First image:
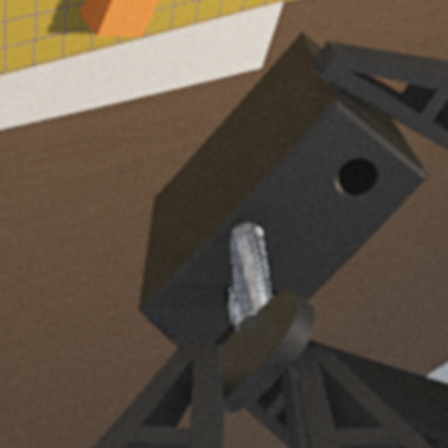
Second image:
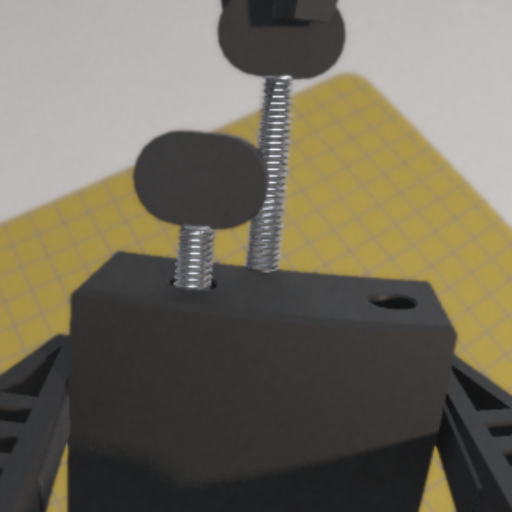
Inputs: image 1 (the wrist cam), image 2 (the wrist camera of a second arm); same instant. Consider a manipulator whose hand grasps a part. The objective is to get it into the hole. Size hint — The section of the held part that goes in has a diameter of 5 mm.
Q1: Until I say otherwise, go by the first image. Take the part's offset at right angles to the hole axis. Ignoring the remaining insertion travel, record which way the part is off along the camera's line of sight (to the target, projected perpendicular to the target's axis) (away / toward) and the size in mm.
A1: Away, 4.5 mm
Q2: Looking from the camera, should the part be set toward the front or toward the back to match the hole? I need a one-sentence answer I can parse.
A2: It should be set toward the front.
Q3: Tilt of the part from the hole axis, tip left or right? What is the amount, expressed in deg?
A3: 0.0°
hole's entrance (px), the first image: (357, 178)
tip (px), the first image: (246, 236)
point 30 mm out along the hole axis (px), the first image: (397, 269)
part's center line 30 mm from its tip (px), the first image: (256, 340)
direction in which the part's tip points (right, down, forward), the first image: [0.02, -0.18, 0.98]
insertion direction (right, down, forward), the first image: [0.02, -0.18, 0.98]
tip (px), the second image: (261, 268)
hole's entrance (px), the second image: (392, 300)
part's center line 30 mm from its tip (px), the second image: (280, 53)
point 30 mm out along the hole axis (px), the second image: (418, 70)
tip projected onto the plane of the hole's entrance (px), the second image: (261, 273)
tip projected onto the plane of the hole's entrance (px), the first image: (246, 234)
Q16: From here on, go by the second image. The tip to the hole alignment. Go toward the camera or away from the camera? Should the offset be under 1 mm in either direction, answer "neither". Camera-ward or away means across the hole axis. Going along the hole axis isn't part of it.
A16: toward
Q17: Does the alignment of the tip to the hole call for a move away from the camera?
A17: no
